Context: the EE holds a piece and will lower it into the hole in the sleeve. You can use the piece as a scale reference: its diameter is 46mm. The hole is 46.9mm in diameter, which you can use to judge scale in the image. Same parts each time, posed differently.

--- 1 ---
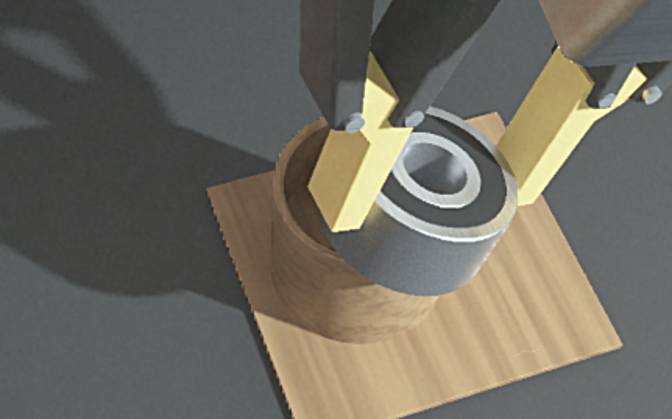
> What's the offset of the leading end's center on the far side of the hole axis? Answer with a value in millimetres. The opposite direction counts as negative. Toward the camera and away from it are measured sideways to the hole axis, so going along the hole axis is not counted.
-17.5

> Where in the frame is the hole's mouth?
(368, 183)

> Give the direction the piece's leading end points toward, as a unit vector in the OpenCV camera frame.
[-0.33, 0.61, 0.72]

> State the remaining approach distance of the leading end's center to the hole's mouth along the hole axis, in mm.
7.7 mm

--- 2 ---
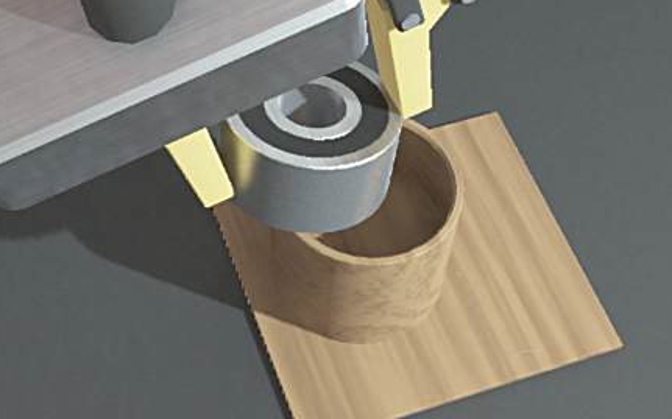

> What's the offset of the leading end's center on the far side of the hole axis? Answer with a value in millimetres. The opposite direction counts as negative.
-5.8

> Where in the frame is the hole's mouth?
(368, 183)

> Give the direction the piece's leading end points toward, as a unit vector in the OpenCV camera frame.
[-0.13, 0.67, 0.73]

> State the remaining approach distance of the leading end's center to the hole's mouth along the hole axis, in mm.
11.0 mm

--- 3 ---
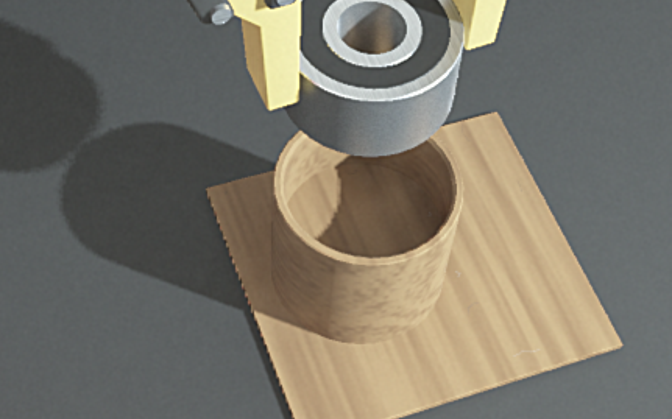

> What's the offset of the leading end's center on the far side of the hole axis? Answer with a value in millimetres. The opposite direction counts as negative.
+12.7

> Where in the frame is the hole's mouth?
(368, 183)

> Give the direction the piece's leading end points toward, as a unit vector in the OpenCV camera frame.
[-0.04, 0.52, 0.85]

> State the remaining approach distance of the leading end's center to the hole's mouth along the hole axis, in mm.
25.8 mm

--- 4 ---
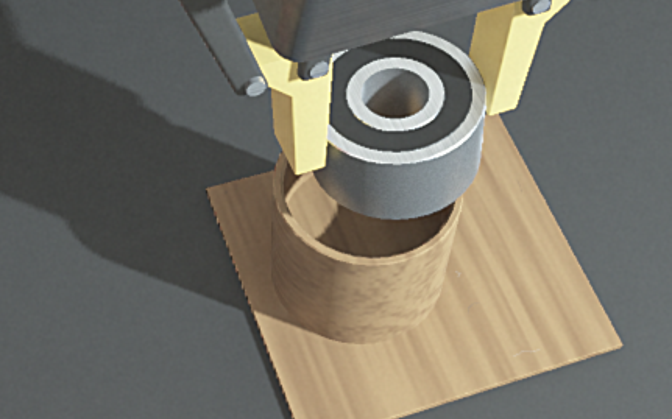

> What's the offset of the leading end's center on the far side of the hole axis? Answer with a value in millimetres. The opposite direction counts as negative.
+3.1

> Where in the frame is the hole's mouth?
(368, 183)

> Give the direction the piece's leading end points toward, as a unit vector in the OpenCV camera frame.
[0.02, 0.57, 0.82]

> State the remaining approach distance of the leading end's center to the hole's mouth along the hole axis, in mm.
12.2 mm
